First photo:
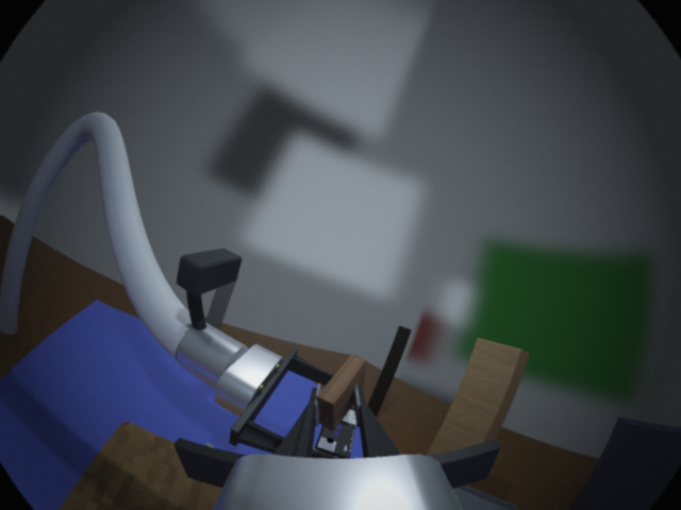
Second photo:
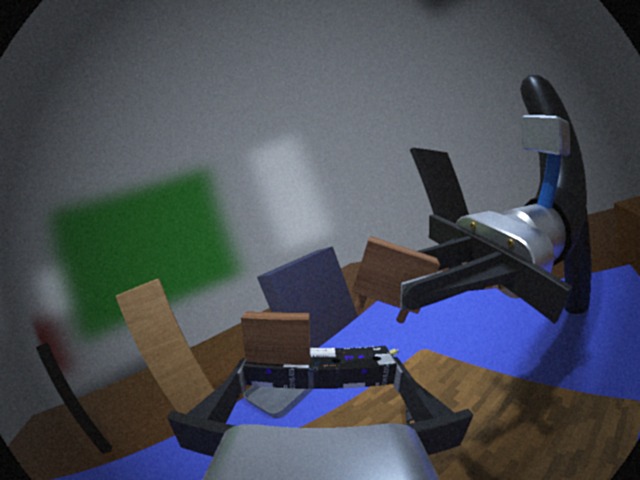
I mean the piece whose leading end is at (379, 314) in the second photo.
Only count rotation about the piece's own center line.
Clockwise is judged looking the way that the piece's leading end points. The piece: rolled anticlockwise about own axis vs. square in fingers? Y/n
No
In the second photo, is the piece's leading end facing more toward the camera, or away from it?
Away
